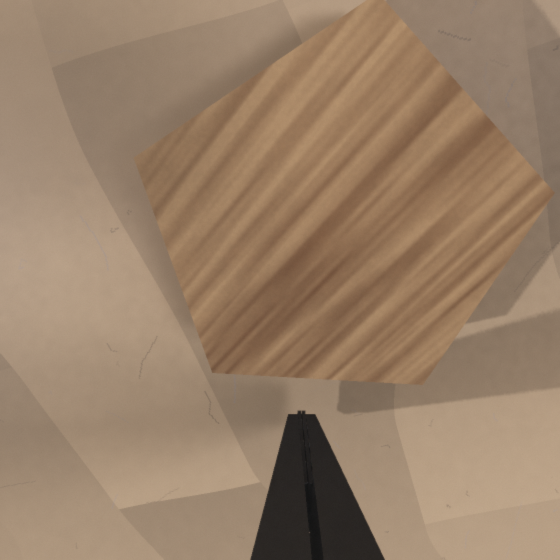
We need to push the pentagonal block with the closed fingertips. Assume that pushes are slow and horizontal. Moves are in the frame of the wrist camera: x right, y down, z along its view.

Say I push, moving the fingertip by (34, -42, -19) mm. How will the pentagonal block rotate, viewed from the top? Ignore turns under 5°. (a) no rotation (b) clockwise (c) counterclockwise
c
